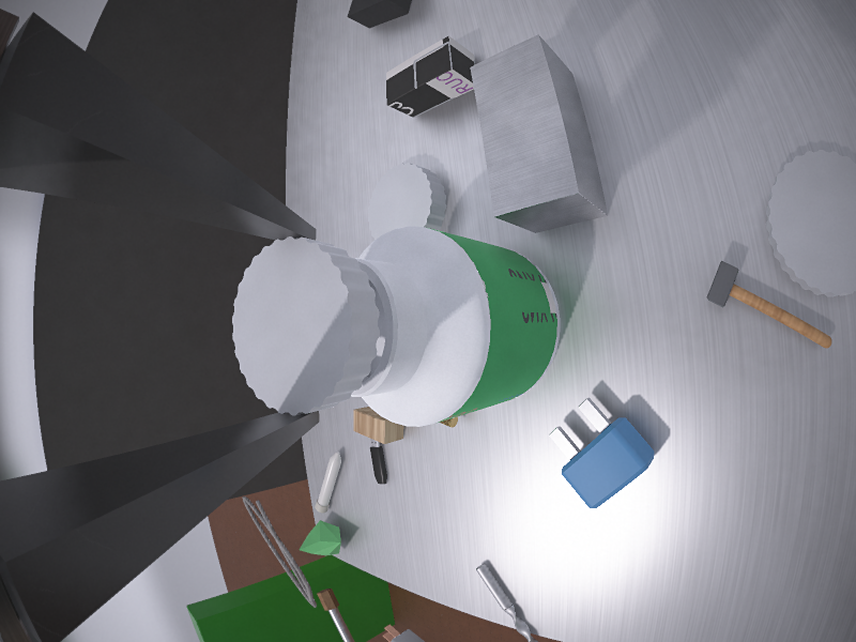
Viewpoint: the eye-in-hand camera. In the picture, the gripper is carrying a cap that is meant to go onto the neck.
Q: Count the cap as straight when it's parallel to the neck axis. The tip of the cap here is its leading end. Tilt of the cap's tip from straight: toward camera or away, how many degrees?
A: Away, 14°

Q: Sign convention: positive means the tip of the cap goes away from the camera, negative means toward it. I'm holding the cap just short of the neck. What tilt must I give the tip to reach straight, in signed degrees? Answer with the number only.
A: -14

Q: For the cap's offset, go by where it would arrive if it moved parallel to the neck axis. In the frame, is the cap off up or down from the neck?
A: up
